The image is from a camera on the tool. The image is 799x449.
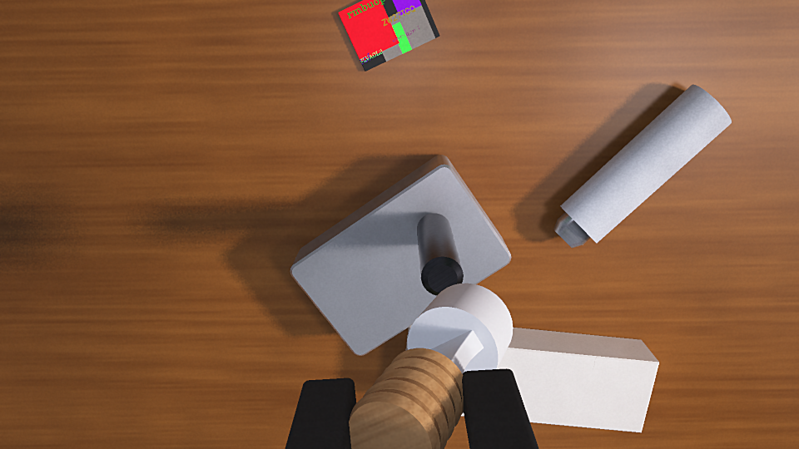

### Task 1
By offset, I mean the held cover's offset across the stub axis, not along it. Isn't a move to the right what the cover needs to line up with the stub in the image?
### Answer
No
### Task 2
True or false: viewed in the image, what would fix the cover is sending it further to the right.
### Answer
False
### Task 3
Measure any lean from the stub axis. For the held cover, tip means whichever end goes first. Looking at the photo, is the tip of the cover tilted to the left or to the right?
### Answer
To the right.
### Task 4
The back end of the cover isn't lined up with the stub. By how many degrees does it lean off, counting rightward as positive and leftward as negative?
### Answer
-21°
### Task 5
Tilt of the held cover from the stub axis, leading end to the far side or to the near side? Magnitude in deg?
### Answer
far side, 6°
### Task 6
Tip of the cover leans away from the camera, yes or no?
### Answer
Yes
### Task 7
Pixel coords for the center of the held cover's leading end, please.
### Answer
(470, 323)
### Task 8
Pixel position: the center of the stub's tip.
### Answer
(442, 279)
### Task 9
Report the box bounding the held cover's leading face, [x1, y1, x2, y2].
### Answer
[429, 282, 512, 362]
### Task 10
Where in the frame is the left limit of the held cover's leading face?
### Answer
(430, 325)
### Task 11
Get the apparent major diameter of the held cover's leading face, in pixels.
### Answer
87 px
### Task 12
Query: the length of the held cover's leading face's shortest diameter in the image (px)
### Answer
75 px
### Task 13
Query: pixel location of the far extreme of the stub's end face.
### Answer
(445, 292)
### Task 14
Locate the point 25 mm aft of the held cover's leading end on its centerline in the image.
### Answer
(439, 368)
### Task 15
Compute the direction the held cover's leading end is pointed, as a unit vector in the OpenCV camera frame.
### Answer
[0.37, -0.25, 0.89]
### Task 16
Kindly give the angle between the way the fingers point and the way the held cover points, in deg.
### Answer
22°
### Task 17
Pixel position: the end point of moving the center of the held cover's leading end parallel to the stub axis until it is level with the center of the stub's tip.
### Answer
(459, 278)
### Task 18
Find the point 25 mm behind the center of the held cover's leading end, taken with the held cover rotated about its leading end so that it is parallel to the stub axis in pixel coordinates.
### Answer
(483, 374)
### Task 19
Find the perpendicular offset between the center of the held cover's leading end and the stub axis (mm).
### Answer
5.0 mm
